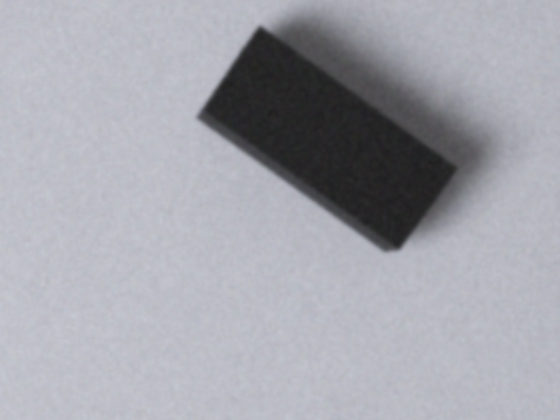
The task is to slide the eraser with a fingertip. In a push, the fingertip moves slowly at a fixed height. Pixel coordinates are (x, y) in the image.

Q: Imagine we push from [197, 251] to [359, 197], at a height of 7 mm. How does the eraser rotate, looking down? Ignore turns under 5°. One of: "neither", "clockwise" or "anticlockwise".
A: anticlockwise
